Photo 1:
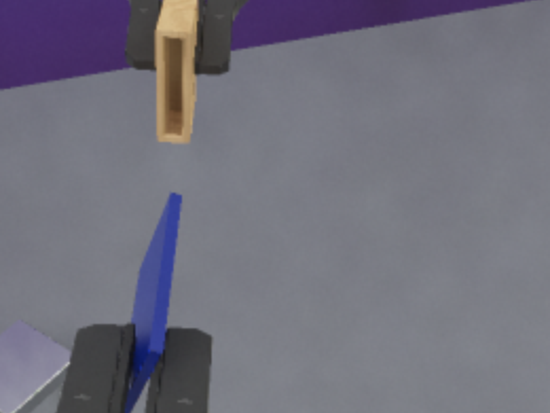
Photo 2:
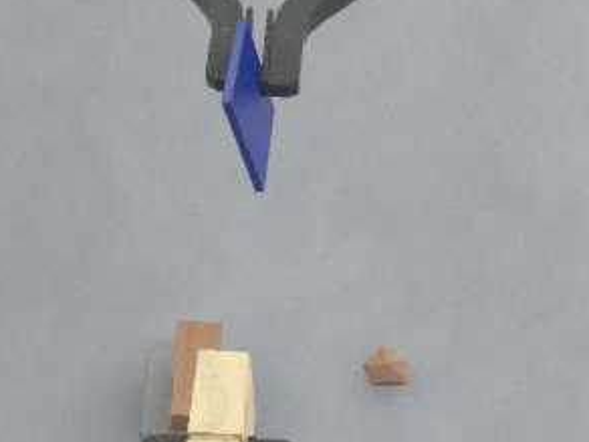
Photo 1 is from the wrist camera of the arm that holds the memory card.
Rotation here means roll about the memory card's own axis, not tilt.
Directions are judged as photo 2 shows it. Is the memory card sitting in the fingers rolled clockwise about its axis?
no
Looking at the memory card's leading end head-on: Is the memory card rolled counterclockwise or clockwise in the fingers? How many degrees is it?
16 degrees counterclockwise
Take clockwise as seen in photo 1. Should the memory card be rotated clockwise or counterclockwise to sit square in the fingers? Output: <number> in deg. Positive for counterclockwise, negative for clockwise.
16
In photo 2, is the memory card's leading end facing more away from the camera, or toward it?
toward
